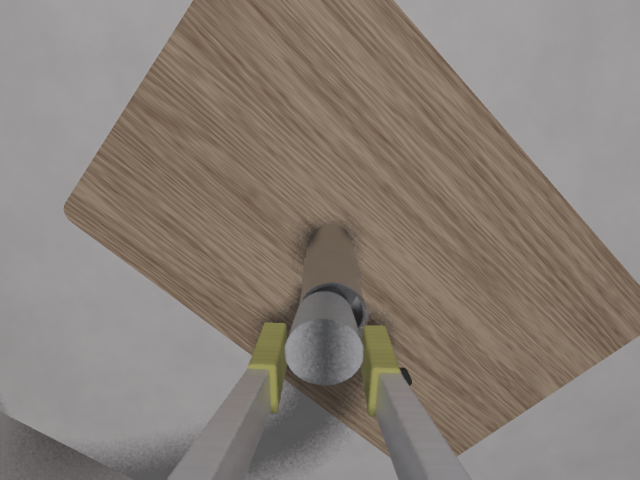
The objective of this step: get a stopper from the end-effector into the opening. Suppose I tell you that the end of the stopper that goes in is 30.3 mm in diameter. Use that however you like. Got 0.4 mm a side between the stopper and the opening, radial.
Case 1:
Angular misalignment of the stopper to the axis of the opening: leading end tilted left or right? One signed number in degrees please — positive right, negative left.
0.0
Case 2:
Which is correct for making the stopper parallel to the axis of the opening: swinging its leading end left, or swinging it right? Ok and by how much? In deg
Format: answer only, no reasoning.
0.0 degrees
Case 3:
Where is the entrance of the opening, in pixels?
(332, 313)
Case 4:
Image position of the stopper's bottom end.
(324, 316)
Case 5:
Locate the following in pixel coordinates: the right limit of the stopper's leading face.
(352, 316)
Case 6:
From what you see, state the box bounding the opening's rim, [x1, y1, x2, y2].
[301, 286, 363, 340]
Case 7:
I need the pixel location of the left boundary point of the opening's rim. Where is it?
(301, 313)
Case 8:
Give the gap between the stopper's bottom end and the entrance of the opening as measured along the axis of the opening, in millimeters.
1
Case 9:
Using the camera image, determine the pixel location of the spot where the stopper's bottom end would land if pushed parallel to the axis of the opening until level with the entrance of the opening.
(324, 314)
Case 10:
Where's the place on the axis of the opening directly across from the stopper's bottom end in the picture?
(332, 315)
